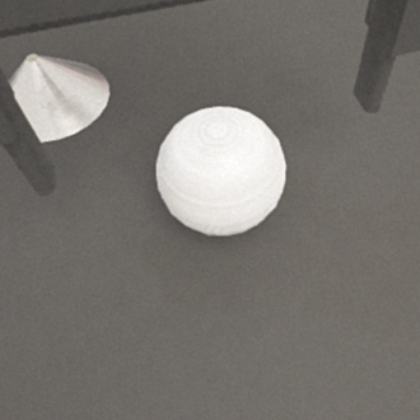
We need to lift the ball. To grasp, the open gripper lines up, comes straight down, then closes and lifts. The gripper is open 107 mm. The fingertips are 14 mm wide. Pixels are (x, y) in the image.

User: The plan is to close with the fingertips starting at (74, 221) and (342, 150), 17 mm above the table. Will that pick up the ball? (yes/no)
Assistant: yes
